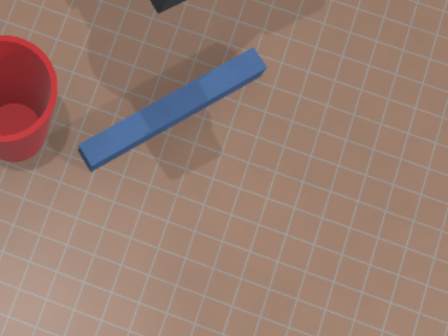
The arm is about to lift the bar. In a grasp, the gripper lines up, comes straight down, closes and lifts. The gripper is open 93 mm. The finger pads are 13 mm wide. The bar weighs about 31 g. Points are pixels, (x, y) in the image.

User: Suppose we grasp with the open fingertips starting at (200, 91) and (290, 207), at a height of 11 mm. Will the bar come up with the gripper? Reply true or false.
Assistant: false
